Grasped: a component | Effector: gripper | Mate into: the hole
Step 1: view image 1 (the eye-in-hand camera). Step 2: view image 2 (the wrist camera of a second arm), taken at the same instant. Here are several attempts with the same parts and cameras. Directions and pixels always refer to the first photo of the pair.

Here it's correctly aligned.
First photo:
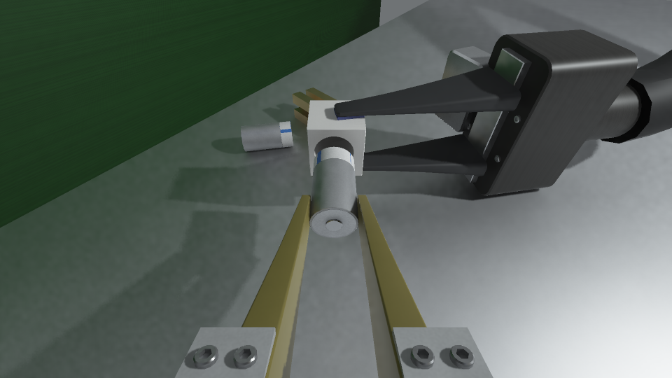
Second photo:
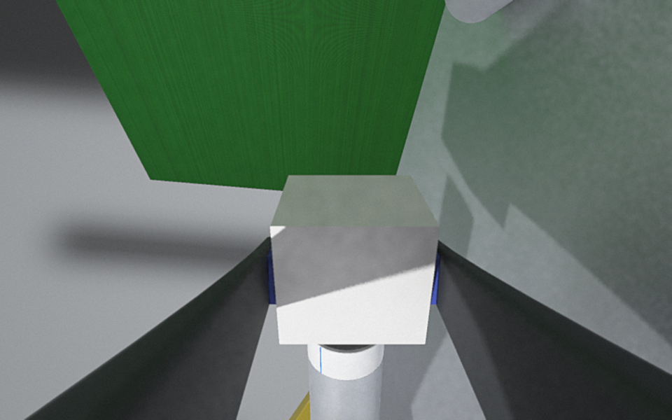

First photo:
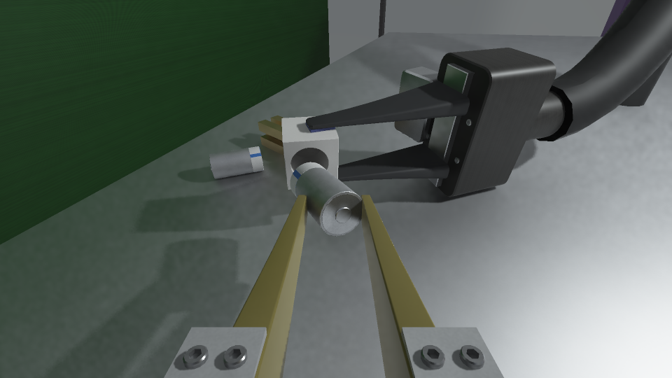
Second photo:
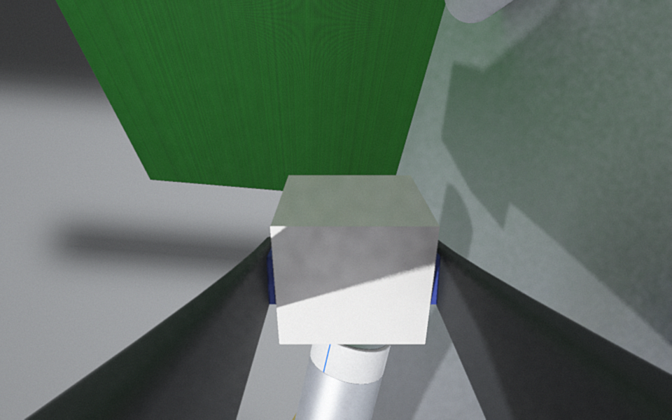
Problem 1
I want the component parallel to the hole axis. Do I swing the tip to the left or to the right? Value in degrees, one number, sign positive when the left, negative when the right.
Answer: -17
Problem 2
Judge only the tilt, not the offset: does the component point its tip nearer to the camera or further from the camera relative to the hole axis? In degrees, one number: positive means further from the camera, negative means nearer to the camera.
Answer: +12
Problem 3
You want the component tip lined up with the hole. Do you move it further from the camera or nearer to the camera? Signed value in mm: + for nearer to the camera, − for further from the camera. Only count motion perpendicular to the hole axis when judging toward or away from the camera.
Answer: +2.8
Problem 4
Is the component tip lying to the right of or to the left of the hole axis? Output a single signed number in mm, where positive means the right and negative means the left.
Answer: -2.5
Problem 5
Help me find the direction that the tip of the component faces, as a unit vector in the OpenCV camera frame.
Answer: [-0.42, -0.38, 0.82]

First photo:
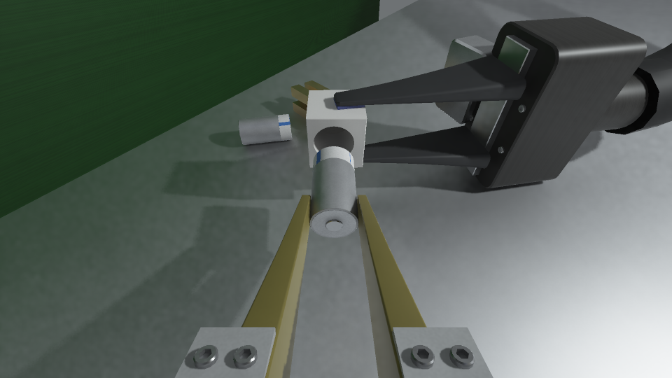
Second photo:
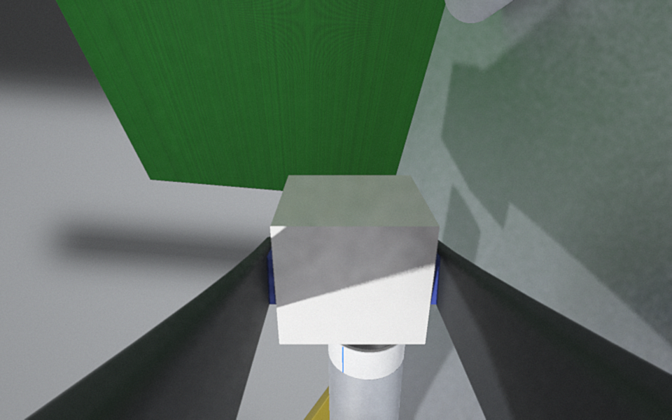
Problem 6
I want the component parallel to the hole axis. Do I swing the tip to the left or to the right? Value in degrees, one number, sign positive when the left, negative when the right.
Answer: 0
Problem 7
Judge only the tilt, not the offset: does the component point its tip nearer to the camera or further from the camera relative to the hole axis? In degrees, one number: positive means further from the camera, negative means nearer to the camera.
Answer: 0
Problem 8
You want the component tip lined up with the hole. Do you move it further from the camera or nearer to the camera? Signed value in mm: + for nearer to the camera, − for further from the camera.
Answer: +6.9
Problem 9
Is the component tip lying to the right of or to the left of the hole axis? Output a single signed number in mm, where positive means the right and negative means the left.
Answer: -0.3
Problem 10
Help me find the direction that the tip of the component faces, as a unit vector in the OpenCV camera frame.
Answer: [-0.01, -0.72, 0.69]
